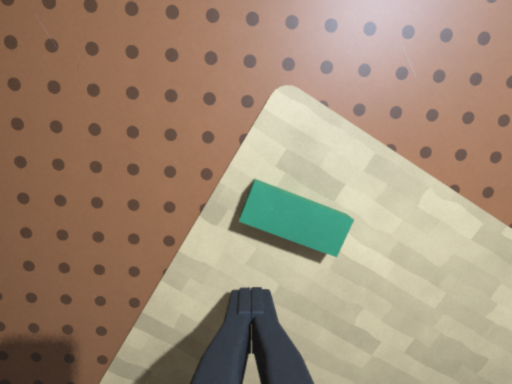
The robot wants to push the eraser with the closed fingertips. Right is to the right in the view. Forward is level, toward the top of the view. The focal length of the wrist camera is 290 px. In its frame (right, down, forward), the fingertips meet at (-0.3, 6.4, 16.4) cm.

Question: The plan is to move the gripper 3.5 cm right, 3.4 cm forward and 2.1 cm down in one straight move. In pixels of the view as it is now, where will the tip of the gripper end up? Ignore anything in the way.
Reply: (306, 234)

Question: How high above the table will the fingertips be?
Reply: -1.4 cm

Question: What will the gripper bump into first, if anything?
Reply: The table
